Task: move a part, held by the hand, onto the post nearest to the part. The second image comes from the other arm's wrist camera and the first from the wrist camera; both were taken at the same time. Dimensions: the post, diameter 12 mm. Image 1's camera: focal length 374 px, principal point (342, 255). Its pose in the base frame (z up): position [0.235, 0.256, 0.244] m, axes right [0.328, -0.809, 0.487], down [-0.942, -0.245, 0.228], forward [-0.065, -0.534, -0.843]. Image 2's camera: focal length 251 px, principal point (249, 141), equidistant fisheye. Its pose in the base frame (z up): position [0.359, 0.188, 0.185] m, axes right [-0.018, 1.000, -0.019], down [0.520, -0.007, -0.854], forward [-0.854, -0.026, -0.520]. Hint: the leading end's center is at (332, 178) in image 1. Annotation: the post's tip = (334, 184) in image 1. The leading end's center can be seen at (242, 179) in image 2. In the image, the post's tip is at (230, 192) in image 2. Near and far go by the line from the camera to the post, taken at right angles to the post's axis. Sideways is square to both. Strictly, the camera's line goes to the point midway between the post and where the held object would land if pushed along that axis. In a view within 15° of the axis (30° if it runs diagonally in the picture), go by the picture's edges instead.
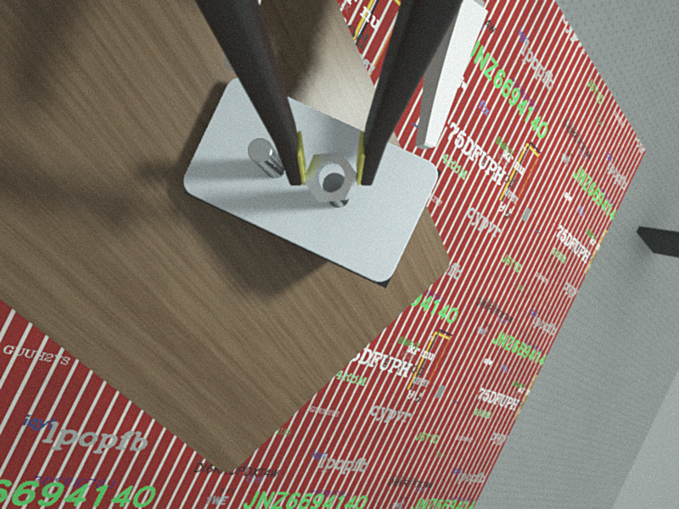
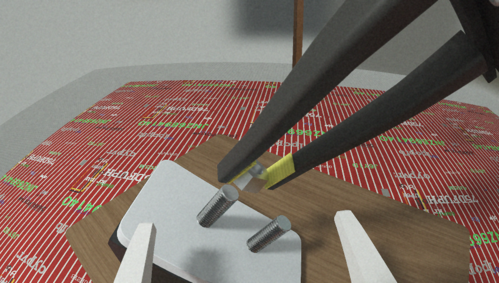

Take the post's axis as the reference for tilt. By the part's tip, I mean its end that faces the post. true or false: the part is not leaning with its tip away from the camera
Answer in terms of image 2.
true
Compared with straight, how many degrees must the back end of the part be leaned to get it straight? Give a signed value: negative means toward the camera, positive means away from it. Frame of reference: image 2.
-10°
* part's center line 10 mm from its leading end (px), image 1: (329, 177)
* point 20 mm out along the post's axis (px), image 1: (332, 174)
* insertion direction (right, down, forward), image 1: [0.04, 0.02, 1.00]
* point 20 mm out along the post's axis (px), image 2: (250, 171)
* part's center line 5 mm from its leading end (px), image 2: (247, 173)
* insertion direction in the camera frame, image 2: [-0.55, 0.67, 0.50]
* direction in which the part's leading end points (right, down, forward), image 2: [-0.56, 0.75, 0.34]
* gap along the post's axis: 13 mm
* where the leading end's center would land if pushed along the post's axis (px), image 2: (230, 192)
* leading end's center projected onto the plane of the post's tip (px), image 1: (334, 184)
